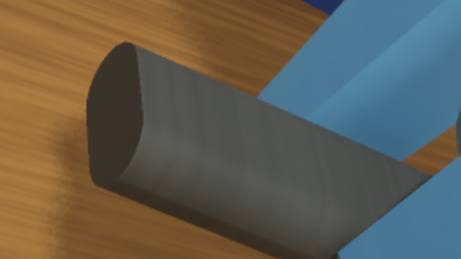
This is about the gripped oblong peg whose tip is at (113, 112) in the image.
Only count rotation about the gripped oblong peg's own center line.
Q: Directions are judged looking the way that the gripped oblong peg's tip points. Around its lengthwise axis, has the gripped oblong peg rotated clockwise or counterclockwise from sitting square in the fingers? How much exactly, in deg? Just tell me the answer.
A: 11 degrees counterclockwise
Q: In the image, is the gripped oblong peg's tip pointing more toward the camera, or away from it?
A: toward
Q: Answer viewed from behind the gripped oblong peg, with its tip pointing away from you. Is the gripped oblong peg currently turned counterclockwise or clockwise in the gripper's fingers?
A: counterclockwise
